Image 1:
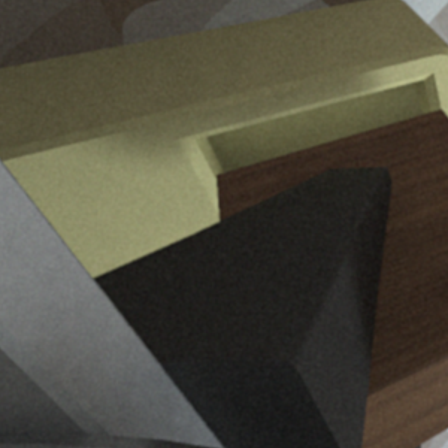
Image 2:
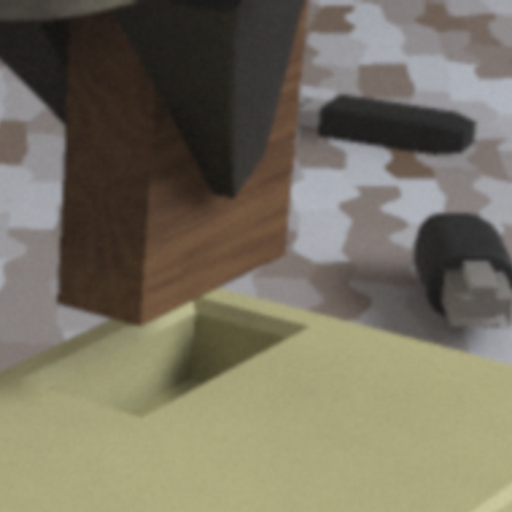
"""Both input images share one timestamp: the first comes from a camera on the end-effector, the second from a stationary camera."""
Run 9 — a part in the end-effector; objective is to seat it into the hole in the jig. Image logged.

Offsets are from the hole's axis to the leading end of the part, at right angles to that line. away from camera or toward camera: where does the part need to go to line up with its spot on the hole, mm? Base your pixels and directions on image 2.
toward camera, 1.2 mm
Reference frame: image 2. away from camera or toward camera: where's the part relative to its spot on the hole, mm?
away from camera, 1.2 mm
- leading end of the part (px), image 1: x=348, y=167
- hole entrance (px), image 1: x=333, y=145
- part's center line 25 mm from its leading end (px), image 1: x=380, y=242
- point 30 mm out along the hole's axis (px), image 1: x=366, y=226
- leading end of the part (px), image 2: x=174, y=280
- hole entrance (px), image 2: x=168, y=352
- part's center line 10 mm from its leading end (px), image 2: x=178, y=214
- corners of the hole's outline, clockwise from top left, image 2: x=37, y=379, x=196, y=301, x=292, y=326, x=138, y=409
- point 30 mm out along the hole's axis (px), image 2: x=182, y=157
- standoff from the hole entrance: 11.0 mm
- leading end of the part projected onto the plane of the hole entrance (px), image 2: x=169, y=349
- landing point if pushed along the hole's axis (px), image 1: x=338, y=142
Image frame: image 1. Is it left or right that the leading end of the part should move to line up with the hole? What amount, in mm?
1.1 mm left
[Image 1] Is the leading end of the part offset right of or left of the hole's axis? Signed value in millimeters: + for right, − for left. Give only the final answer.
1.1
